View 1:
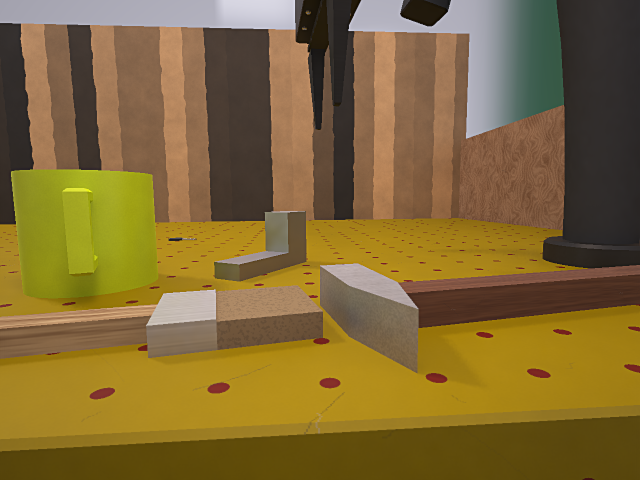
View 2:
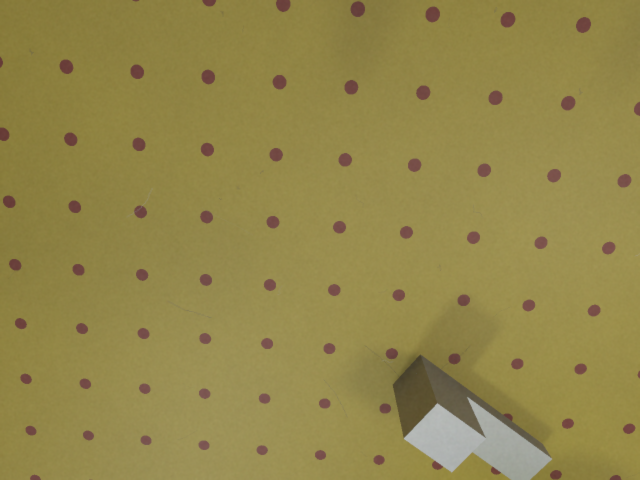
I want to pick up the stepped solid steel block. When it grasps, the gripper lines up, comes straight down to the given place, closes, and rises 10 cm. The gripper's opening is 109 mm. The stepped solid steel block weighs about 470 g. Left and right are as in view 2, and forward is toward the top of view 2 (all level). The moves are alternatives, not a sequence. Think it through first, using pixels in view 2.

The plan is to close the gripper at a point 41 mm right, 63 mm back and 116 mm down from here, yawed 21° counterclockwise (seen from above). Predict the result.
Open fingertips: (334, 466) and (526, 408)
Their height above the table: 27 mm
Way in: clear.
The fingers overlap it by 22 mm from their tips.
They meet a corner or a slope.
That's too steep for friction to hold.
Answer: It slips out as the fingers close.

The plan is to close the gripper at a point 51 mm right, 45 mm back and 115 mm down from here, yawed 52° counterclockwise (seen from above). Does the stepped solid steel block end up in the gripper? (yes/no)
Open fingertips: (384, 478) and (523, 338)
Their height above the table: 29 mm
Way in: clear.
The fingers overlap it by 20 mm from their tips.
Width at the pads: 25 mm
Once gripped, the pads press on it head-on.
Weight: about 470 g
Center of mass: (456, 419), 12 mm horizontally from the middle of where it's gripped
The pads can hold that.
Answer: yes
